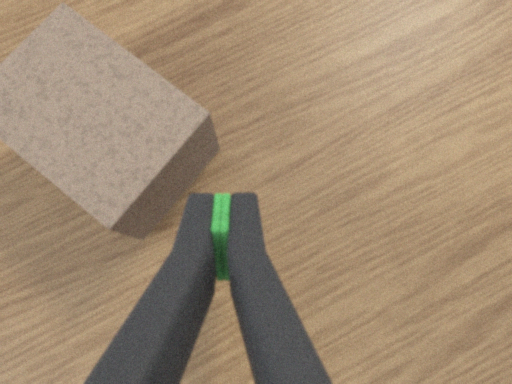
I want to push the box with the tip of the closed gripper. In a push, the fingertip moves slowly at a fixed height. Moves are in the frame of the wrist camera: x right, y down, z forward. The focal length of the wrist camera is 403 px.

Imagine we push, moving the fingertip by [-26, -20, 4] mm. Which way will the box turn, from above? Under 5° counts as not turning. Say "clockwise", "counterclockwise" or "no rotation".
no rotation

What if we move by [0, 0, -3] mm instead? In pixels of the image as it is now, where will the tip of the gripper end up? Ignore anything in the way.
[223, 219]

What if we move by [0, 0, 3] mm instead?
[225, 218]

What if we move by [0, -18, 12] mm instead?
[227, 167]

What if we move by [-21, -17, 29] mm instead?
[178, 173]

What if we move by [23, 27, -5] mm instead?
[294, 303]

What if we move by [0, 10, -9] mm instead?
[223, 252]

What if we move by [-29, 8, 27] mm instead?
[157, 234]
